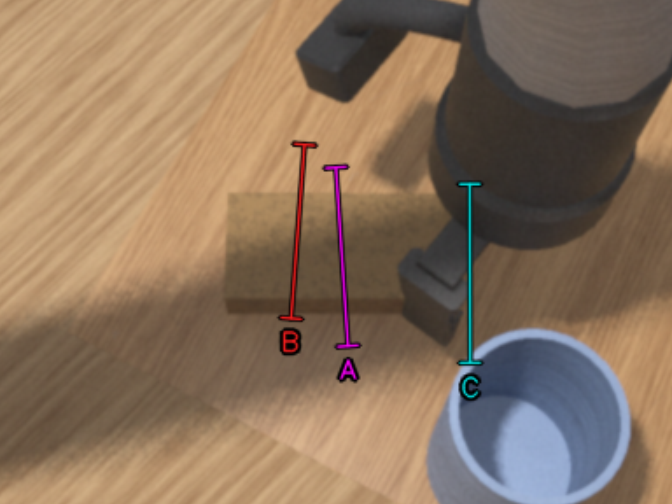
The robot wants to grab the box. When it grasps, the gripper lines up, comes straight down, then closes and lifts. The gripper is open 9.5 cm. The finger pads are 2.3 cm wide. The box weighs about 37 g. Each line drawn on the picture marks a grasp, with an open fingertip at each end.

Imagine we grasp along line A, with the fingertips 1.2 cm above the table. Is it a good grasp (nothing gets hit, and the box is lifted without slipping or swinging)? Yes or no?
Yes
